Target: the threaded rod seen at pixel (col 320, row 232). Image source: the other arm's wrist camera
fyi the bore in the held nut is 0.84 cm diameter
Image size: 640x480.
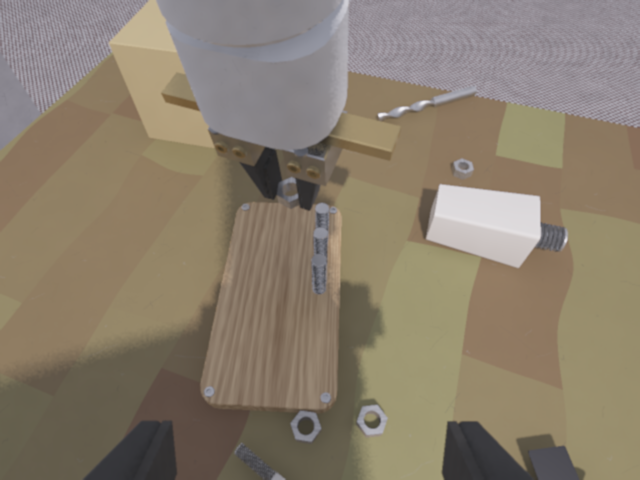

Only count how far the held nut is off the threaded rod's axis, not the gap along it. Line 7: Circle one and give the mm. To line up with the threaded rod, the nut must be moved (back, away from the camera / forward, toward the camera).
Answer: Forward, toward the camera, 7.2 mm

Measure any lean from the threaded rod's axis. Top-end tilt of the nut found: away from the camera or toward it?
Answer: The top end is tilted 7° toward the camera.

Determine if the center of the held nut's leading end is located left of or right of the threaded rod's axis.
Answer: Left

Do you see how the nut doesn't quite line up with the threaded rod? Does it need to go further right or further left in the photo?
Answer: It needs to go further right.

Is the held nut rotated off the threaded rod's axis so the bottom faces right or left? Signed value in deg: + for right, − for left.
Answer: 3
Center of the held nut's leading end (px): (291, 197)
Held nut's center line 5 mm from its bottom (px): (290, 191)
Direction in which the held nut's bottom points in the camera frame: [0.05, 0.48, 0.88]
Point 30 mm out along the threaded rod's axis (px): (320, 195)
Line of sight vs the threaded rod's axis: 36°
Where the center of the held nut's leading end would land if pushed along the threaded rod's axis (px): (294, 223)
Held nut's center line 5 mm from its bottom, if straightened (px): (291, 190)
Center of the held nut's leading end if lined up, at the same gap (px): (320, 207)
